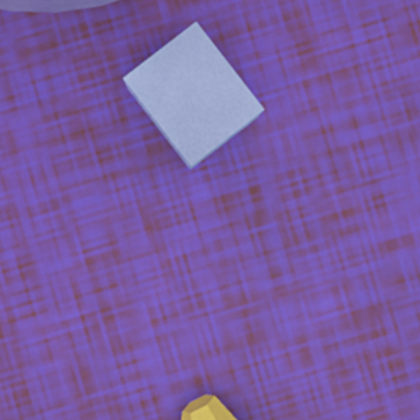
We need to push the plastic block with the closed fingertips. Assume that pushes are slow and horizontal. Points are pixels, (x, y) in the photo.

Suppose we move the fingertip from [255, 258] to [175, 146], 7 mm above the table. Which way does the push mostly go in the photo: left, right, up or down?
up

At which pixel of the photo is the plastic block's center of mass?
[193, 98]

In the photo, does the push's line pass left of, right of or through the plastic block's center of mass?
Left of it

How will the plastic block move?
It slides, and turns clockwise by about 20° (seen from above).
